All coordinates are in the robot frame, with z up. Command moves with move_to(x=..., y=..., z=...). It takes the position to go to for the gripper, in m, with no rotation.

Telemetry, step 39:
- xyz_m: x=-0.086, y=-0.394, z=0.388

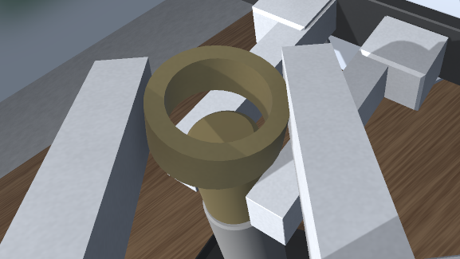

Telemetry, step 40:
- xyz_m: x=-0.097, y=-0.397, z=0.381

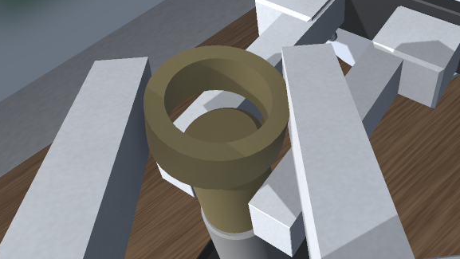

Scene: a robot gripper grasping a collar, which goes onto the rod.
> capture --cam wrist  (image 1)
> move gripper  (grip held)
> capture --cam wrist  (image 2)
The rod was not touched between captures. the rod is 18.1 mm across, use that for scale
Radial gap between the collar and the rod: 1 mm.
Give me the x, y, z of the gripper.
x=-0.097, y=-0.397, z=0.381
